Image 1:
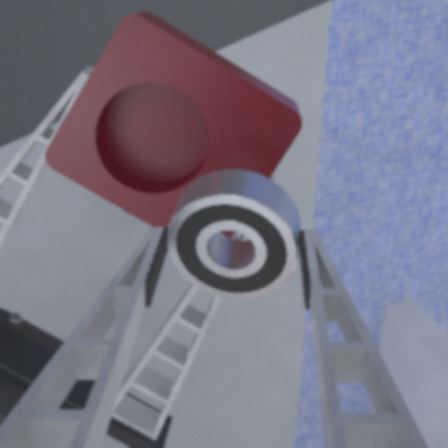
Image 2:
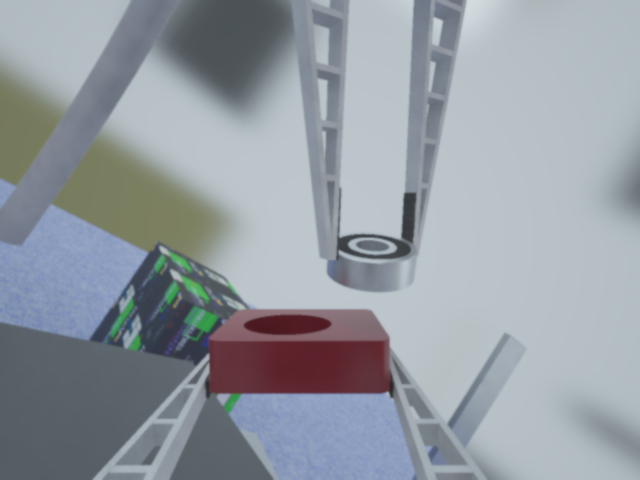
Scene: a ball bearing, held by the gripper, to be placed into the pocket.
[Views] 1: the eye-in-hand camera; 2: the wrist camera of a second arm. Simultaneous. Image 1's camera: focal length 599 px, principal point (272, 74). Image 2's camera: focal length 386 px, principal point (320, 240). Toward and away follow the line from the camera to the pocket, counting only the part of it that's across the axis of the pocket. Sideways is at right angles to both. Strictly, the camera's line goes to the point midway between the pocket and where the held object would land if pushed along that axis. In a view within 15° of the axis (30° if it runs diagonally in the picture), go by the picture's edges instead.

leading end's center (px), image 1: (238, 221)
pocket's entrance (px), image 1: (152, 138)
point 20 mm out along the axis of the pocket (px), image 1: (138, 157)
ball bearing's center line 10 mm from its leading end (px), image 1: (232, 246)
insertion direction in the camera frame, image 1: [-0.01, -0.15, 0.99]
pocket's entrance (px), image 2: (288, 323)
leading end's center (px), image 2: (369, 272)
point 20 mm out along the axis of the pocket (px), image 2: (287, 273)
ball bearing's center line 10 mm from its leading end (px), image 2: (372, 249)
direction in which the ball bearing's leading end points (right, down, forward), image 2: [-0.04, 0.95, 0.32]
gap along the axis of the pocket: 20.6 mm
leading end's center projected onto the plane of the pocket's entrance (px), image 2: (369, 324)
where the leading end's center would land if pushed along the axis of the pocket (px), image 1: (241, 195)

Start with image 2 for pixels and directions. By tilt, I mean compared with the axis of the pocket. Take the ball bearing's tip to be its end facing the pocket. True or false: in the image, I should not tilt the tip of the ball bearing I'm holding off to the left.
True

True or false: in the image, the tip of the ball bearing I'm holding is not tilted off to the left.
False

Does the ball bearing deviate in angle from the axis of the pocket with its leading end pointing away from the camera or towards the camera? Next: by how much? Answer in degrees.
18° away

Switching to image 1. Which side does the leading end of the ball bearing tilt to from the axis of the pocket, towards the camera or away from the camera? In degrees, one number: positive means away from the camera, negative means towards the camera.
-18

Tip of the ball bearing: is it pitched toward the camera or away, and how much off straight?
Toward, 18°
